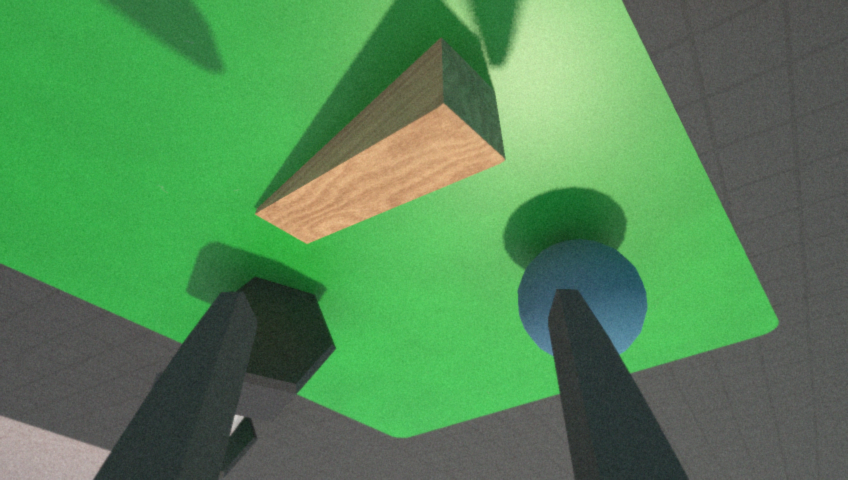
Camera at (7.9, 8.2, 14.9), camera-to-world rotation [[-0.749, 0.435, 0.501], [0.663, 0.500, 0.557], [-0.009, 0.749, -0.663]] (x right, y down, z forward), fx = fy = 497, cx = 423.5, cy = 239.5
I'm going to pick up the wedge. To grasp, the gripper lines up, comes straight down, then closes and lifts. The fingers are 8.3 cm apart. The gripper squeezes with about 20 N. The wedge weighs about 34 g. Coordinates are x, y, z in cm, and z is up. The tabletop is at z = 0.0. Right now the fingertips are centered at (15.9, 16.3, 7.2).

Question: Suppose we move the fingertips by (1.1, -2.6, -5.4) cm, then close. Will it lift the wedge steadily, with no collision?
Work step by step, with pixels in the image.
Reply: Open fingertips: (204, 147) and (456, 143)
Their height above the table: 1.7 cm
Way in: a finger hits the wedge at (469, 159).
Answer: No
